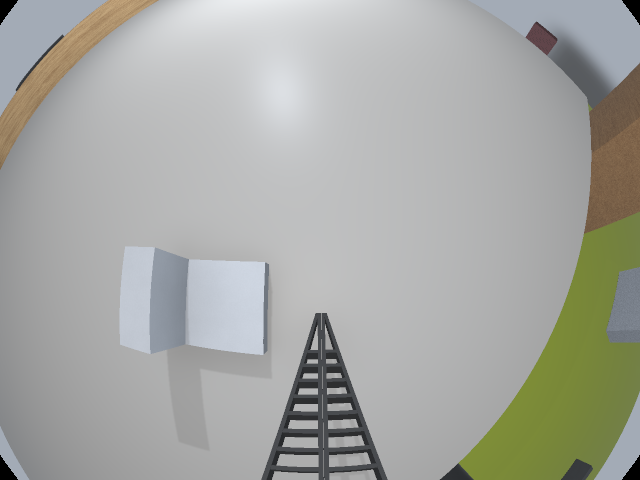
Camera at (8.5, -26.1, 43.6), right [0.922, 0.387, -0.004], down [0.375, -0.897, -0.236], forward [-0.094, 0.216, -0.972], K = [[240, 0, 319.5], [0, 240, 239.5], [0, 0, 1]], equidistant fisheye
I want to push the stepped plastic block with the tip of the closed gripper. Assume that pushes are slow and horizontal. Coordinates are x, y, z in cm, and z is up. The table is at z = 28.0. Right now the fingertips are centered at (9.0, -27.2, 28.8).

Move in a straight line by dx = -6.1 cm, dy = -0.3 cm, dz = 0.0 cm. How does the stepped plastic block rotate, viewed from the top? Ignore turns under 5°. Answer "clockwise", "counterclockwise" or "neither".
counterclockwise

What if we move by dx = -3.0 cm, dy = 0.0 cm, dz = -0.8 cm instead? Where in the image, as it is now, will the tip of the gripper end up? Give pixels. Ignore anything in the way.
(278, 296)

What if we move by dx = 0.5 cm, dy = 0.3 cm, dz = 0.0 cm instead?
(330, 315)

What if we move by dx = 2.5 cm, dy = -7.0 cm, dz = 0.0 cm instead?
(315, 423)

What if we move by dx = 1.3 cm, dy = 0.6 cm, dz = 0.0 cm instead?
(344, 315)
